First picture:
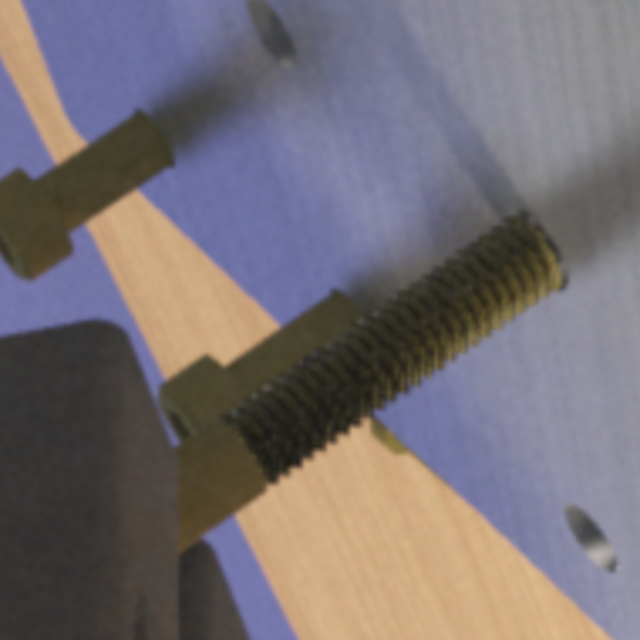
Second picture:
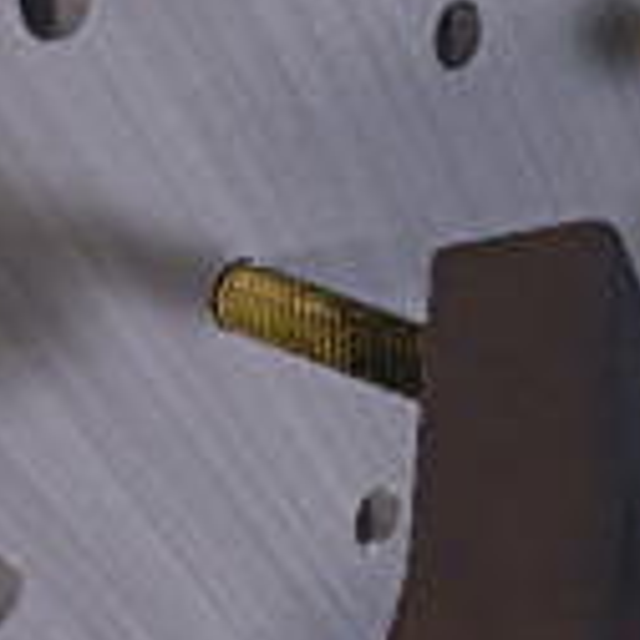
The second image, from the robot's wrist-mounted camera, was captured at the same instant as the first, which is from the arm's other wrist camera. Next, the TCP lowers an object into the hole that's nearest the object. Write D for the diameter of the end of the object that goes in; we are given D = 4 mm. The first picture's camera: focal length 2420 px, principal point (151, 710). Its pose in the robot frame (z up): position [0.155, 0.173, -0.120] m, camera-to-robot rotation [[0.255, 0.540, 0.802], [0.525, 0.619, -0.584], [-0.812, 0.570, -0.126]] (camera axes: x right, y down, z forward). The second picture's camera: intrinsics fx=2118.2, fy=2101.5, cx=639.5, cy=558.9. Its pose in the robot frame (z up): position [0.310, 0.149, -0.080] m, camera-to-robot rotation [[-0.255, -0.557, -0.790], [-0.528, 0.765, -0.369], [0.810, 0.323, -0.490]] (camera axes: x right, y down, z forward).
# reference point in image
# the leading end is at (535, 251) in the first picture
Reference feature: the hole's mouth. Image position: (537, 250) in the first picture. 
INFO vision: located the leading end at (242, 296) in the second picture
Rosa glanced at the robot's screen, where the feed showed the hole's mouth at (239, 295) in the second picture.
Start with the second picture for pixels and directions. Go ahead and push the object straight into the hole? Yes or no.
Yes. It's lined up and straight, so slide it straight in.
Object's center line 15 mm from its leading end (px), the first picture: (259, 442)
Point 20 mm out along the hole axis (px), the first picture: (168, 505)
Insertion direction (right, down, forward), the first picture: [0.81, -0.57, 0.13]
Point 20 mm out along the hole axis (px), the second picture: (529, 400)
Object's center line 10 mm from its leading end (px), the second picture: (380, 347)
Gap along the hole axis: 0.2 mm
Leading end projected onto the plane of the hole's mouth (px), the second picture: (240, 296)
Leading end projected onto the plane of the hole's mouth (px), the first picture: (537, 249)
